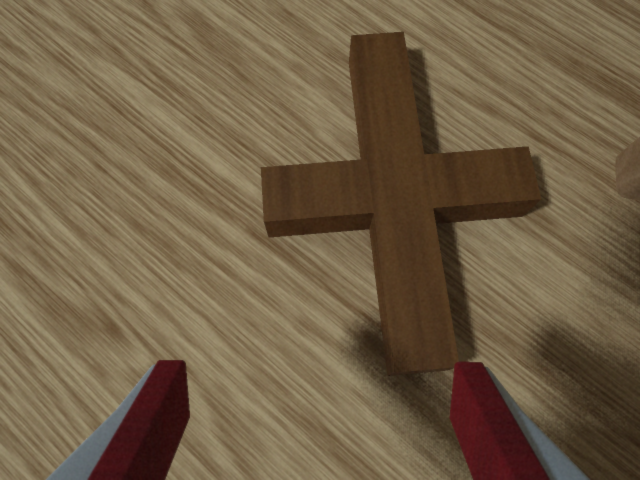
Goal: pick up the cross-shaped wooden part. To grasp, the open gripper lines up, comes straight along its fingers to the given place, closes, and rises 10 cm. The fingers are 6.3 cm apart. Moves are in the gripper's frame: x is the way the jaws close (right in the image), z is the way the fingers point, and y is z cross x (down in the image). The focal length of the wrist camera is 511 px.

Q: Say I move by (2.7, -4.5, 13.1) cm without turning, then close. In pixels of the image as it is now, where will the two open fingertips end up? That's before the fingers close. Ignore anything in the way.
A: (312, 142) and (449, 143)

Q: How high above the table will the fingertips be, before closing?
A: 0.3 cm

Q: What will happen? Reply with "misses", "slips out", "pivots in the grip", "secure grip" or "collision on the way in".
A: collision on the way in

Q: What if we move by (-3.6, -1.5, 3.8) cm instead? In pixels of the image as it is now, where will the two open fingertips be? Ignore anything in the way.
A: (98, 275) and (306, 276)

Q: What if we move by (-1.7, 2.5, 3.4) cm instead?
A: (168, 396) and (366, 397)

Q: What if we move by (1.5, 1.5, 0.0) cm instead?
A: (253, 443) and (506, 444)

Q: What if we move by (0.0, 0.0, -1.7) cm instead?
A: (168, 436) and (471, 437)

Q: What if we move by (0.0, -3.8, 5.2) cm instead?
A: (221, 191) and (421, 192)

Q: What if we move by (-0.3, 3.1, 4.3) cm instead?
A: (218, 396) and (404, 397)

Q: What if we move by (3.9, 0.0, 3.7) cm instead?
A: (345, 322) and (549, 323)
